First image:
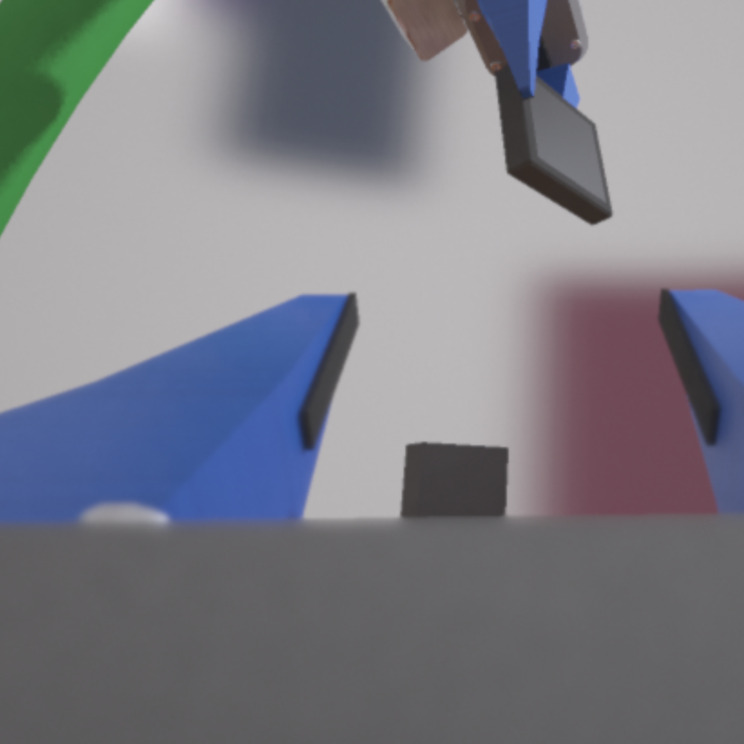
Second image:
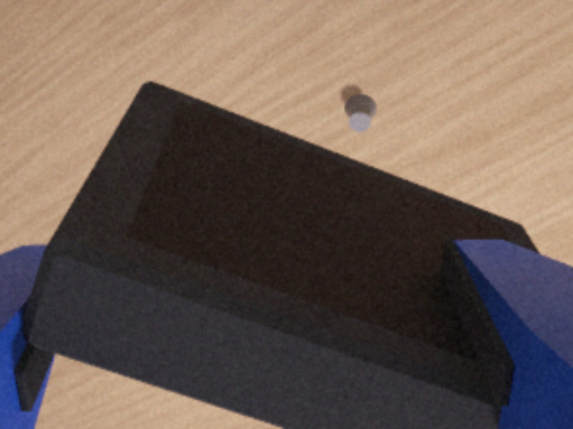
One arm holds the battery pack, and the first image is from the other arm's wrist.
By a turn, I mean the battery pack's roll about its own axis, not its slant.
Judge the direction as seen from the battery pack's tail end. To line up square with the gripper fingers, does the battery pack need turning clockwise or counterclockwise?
Counterclockwise
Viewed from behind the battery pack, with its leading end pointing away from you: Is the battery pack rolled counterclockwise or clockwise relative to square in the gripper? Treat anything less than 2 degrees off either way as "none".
Clockwise
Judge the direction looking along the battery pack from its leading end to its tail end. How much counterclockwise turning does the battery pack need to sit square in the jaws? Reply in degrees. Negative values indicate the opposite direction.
-22
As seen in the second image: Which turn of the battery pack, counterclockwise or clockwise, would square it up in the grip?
Counterclockwise
